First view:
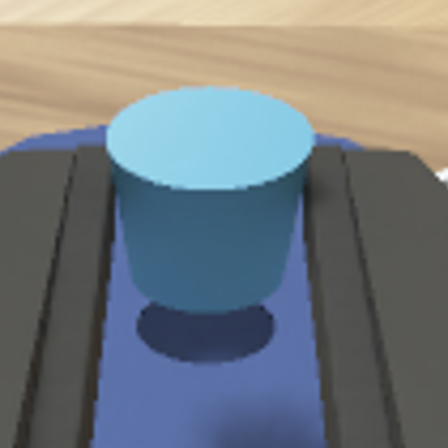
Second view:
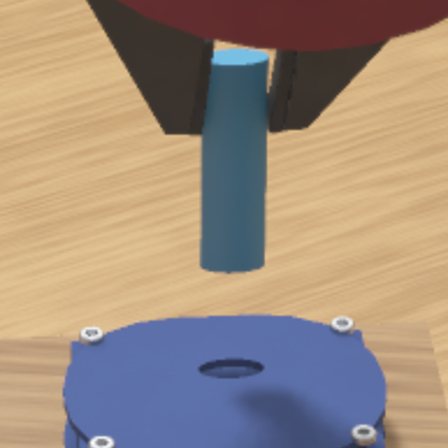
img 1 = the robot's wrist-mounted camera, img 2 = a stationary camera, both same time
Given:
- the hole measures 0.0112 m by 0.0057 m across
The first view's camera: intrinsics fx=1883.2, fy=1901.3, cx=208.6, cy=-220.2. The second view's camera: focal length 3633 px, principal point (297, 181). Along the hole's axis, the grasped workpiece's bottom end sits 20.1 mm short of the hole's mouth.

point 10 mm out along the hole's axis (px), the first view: (205, 307)
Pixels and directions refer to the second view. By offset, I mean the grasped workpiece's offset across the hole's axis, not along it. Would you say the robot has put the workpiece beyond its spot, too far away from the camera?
Yes
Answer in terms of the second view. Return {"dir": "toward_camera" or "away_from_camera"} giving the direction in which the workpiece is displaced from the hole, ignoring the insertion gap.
{"dir": "away_from_camera"}
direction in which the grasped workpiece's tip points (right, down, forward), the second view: [-0.02, 0.86, 0.51]
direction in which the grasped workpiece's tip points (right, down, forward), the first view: [0.00, 0.41, 0.91]
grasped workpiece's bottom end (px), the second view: (232, 264)
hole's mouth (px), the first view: (205, 326)
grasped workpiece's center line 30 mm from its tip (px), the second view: (234, 106)
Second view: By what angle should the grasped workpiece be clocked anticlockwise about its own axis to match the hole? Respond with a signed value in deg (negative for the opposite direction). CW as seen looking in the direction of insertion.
-1
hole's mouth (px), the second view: (231, 368)
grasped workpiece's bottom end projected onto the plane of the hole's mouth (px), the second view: (231, 365)
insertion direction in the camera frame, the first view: [0.00, 0.40, 0.92]
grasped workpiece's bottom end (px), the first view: (207, 273)
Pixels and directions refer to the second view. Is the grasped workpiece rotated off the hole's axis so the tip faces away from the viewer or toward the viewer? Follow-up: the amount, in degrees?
toward, 1°
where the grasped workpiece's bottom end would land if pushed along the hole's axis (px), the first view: (207, 314)
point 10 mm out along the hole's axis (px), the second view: (231, 318)
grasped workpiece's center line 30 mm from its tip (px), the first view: (209, 177)
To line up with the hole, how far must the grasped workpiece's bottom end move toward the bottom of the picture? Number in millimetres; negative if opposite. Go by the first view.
0.9
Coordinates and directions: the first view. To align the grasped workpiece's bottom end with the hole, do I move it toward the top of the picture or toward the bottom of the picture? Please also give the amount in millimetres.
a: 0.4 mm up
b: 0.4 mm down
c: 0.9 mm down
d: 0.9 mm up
c
